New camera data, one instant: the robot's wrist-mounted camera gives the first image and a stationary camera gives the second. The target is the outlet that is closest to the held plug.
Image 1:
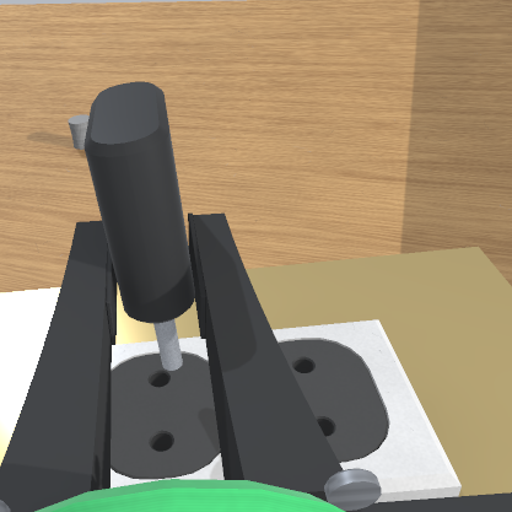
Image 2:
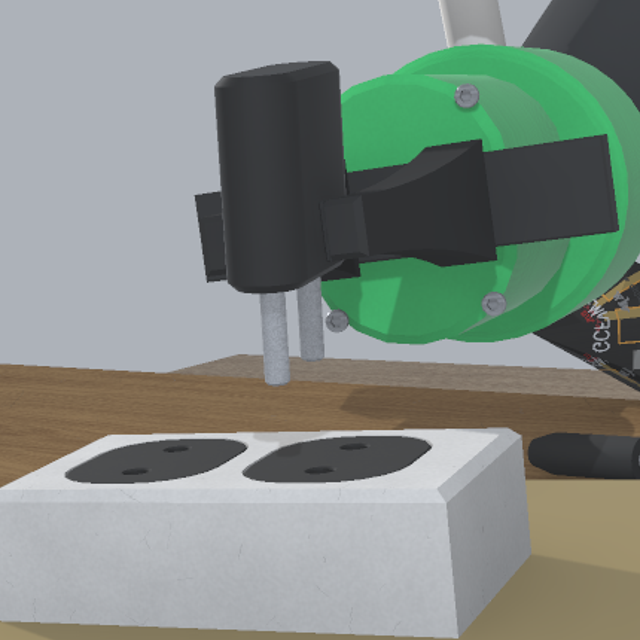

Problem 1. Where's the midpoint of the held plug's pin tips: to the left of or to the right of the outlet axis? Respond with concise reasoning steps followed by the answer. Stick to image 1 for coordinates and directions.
Tip at (170, 336), outlet at (160, 408)
Gap along the axis ≈ 17.2 mm
Pushed straight in, it lands at (176, 388)
Its miss has a component of 19.0 px right
Scale that way ≈ 4.13 px/mm
Offset = 19.0 / 4.13 = 4.6 mm
=> right
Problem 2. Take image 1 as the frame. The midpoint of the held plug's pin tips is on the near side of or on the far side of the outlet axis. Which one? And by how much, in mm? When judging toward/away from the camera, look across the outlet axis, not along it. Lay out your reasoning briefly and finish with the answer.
Image 1: tip at (170, 336), outlet at (160, 408)
Image 2: tip at (295, 371), outlet at (338, 458)
Let g be the gap along the axis, d the offset away from image 1's camera, and s the offset to the right in image 1
s ≈ 4.6 mm
In image 1 it looks 15.3 mm out along the axis: 0.65 g + 0.76 d - 0.02 s = 15.3
In image 2 it looks 16.0 mm out along the axis: 0.98 g - 0.2 d + 0.06 s = 16.0
Solving: g = 17.2 mm, d = 5.6 mm
=> 5.6 mm to the far side
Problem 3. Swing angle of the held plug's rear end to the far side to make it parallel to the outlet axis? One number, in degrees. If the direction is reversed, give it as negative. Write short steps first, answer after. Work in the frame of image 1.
Tip at (170, 336)
50 mm back along its center line: (129, 129)
If it were straight, that would be at (145, 131)
The difference has a component of 5.2 px to the far side
At about 2.19 px/mm, that's 5.2 / 2.19 = 2.4 mm
Its rear end leans asin(2.4 / 50) = 3° that way, so its tip points to the near side
=> -3
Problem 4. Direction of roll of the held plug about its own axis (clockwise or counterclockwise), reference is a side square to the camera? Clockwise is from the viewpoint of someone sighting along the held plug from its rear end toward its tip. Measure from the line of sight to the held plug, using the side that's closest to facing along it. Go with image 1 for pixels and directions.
clockwise
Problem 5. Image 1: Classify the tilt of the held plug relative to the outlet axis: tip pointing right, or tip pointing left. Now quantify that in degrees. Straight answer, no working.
3 degrees right
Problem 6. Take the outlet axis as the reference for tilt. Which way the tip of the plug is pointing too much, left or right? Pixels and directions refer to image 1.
It points too much to the right.
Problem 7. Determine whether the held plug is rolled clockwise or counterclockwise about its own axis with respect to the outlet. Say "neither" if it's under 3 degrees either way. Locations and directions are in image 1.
neither
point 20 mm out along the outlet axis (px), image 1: (151, 347)
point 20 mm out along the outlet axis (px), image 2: (327, 349)
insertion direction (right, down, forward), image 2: [0.12, 0.98, 0.13]
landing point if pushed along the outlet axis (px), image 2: (305, 465)
